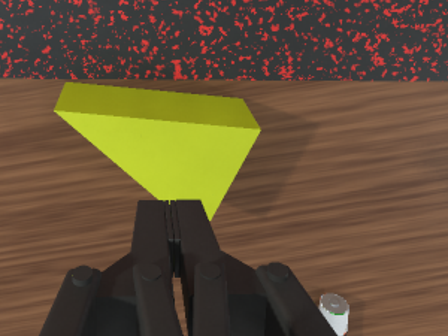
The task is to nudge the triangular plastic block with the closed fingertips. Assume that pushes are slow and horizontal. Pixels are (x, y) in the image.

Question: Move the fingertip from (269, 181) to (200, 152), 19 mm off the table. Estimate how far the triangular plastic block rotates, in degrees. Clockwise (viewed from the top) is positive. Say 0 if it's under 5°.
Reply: 0

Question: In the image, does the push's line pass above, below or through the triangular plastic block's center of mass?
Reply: Through it
